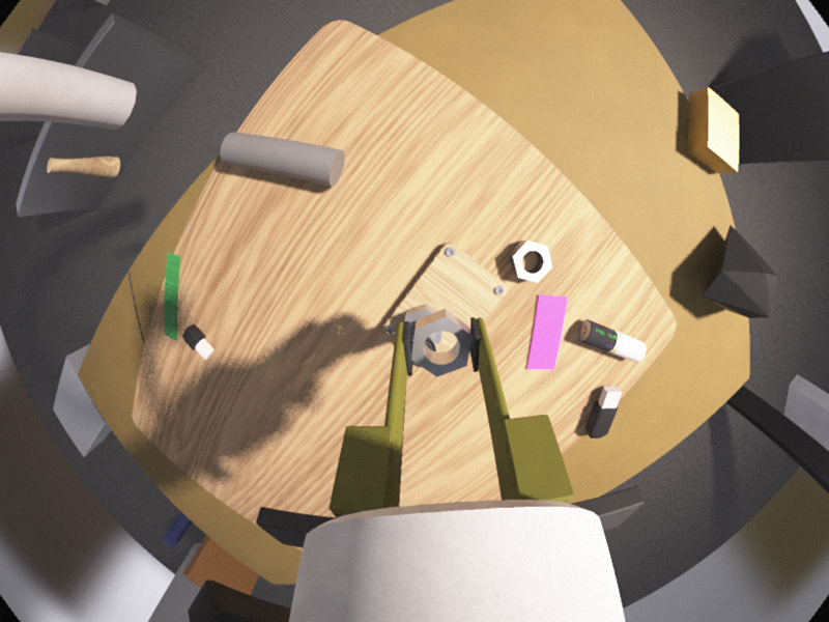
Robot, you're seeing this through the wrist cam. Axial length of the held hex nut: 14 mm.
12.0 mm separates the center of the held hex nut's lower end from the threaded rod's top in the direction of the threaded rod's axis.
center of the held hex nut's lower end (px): (440, 337)
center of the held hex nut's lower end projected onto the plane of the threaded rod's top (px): (439, 329)
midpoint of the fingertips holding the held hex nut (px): (440, 336)

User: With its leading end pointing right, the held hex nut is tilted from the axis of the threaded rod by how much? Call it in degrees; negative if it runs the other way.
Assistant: 0.1

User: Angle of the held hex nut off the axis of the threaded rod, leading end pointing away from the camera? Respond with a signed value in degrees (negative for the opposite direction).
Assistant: -0.3
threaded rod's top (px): (421, 355)
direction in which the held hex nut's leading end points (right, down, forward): [0.05, -0.28, 0.96]
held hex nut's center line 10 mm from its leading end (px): (441, 345)
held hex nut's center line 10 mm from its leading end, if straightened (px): (441, 345)

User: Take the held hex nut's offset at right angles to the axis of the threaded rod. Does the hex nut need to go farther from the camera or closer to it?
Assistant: Farther from the camera, by 14.8 mm.
